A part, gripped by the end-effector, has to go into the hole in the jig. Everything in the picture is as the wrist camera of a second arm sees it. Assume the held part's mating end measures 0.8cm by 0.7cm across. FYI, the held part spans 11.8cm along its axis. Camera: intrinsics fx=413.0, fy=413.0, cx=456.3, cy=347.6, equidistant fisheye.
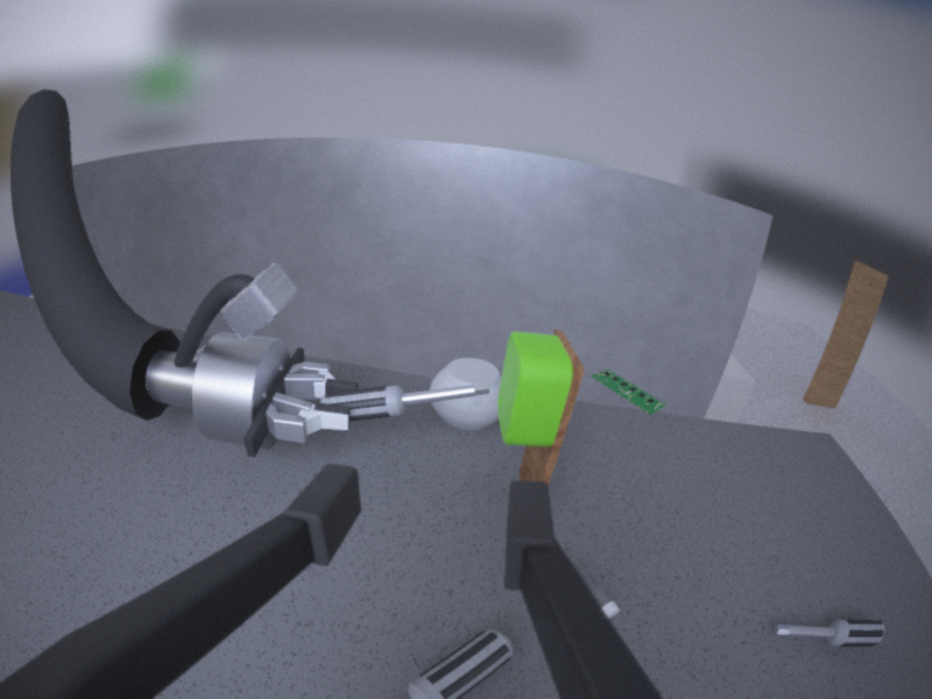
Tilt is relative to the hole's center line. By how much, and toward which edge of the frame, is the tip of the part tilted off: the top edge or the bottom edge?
12° toward the top edge
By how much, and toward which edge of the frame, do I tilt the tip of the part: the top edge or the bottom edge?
12° toward the bottom edge
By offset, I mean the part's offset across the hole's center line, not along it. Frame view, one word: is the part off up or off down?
up
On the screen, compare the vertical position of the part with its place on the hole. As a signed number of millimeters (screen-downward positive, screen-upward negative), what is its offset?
-7.9 mm
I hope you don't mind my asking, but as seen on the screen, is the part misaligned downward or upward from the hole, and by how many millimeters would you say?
Upward, 7.9 mm
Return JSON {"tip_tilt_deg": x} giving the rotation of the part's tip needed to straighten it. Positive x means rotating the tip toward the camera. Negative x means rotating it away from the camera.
{"tip_tilt_deg": -8}
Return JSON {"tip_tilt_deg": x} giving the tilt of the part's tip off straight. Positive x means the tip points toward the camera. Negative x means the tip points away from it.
{"tip_tilt_deg": 8}
